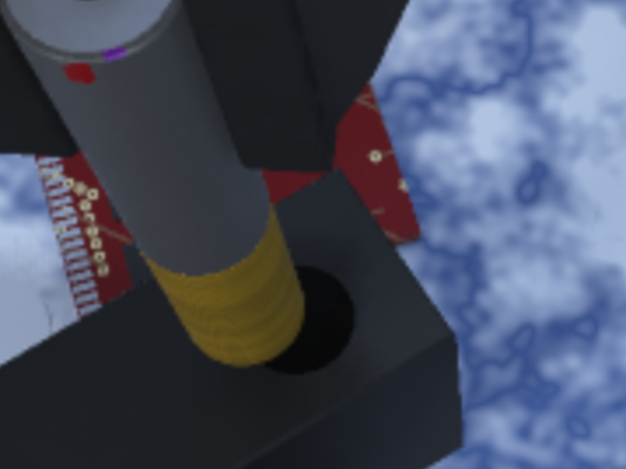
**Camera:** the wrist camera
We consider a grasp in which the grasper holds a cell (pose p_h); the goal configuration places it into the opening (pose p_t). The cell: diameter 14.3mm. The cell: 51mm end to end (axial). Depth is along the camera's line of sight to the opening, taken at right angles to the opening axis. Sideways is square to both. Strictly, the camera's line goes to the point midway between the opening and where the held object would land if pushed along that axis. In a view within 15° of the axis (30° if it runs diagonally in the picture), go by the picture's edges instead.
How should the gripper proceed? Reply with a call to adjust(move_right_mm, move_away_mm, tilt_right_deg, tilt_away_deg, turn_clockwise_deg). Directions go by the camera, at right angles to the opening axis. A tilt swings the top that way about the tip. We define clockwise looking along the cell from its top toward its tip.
adjust(5.4, 0.7, 0, 0, 0)
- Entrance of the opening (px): (296, 319)
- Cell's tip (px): (245, 310)
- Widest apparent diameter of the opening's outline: 117 px
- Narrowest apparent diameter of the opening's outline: 108 px
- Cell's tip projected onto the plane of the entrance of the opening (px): (258, 339)
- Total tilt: 0°
